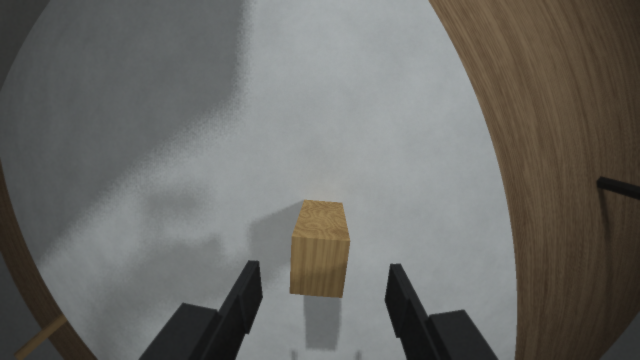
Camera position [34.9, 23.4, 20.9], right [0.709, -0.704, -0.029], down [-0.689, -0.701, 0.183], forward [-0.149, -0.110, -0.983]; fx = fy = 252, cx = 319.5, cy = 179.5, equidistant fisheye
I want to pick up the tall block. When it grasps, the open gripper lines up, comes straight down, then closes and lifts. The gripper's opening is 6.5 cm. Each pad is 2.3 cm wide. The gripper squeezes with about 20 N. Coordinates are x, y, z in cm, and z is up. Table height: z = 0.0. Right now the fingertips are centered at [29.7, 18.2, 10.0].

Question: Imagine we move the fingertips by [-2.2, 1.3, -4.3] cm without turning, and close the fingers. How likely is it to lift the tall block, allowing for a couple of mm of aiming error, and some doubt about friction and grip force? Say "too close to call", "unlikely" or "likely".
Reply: unlikely

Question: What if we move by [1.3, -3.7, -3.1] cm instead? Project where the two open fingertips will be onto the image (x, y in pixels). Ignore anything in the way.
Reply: [329, 278] and [424, 275]

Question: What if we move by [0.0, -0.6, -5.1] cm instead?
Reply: [285, 246] and [377, 247]
